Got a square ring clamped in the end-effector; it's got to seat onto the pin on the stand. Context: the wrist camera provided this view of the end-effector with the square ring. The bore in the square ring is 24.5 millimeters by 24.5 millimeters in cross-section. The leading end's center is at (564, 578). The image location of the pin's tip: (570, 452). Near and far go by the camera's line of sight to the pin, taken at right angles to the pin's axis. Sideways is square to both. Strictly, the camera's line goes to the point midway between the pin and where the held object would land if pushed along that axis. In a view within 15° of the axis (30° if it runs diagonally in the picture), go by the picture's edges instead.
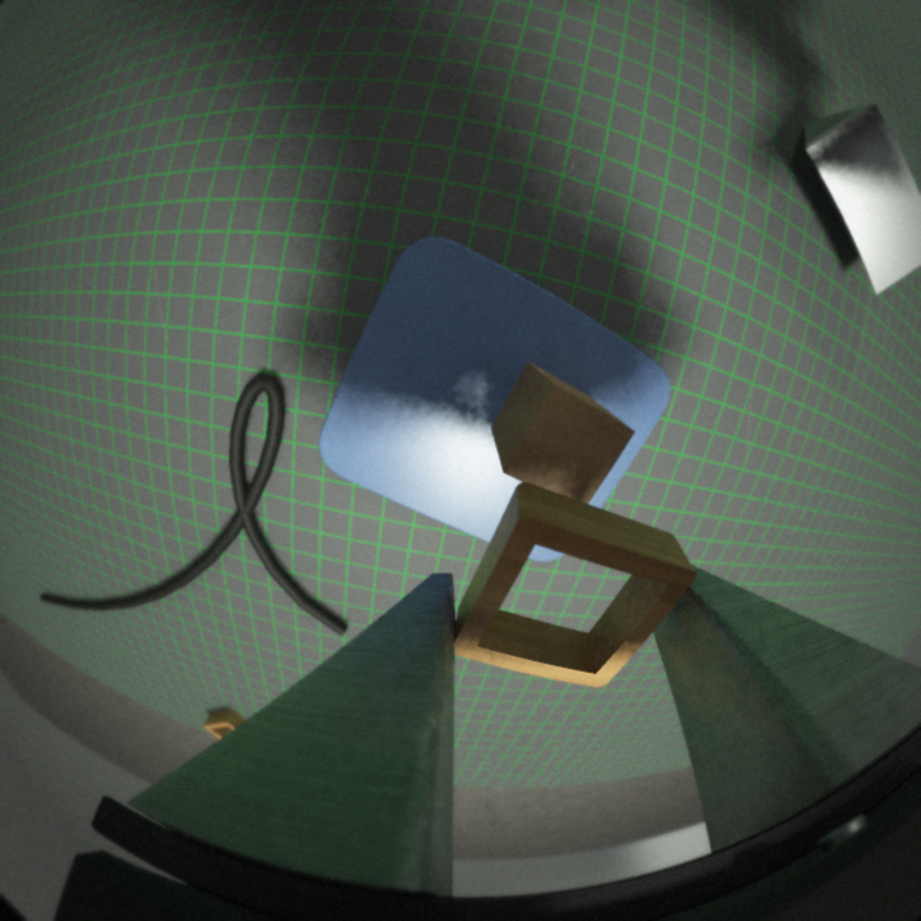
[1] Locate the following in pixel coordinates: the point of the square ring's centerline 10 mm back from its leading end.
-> (570, 614)

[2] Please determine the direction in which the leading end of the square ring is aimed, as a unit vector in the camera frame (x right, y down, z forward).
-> [0.09, -0.37, 0.93]

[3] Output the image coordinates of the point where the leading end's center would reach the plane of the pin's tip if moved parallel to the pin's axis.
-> (538, 510)

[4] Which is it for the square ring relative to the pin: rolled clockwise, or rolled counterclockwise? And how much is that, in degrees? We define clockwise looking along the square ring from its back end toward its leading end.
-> 8° counterclockwise

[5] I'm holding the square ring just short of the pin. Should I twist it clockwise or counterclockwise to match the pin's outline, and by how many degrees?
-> Clockwise, 8 degrees.

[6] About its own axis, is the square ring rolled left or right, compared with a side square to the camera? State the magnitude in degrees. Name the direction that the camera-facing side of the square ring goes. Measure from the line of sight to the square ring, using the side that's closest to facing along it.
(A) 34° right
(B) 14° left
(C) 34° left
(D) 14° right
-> A

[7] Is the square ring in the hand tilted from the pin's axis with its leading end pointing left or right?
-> right

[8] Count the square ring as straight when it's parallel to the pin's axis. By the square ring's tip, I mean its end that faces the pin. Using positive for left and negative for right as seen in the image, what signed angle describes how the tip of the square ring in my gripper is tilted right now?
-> -7°

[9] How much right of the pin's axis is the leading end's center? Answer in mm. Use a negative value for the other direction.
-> -13.3

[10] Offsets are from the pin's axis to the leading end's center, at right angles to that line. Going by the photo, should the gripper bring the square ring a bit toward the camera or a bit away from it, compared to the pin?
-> A bit toward the camera, 9.9 mm.

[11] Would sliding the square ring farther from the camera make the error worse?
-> Yes

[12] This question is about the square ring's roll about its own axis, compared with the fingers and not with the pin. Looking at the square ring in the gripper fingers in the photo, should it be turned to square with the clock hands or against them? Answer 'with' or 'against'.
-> against

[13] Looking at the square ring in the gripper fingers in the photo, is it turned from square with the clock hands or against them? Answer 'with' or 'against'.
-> with
